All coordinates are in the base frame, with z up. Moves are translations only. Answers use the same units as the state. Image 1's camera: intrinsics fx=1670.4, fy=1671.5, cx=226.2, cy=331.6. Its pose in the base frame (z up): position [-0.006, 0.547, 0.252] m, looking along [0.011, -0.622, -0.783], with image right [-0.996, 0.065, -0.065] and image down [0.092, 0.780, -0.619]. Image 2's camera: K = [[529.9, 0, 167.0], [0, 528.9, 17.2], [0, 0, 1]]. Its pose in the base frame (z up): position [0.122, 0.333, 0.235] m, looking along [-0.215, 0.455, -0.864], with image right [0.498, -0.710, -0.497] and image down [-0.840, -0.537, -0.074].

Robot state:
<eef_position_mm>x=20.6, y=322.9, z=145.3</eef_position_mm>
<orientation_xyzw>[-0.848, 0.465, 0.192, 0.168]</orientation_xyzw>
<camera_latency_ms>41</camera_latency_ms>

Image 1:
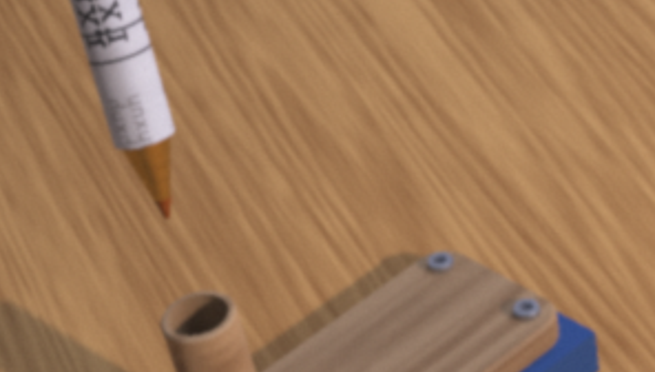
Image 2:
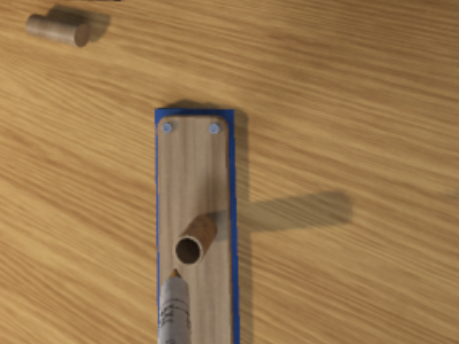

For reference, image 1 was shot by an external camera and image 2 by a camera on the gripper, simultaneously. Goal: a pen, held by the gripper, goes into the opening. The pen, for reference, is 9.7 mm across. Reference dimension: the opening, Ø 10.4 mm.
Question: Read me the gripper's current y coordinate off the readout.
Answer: 322.9
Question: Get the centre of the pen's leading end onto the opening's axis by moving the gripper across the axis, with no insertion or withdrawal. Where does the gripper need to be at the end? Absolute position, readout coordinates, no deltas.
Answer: x=20.6, y=322.9, z=145.3
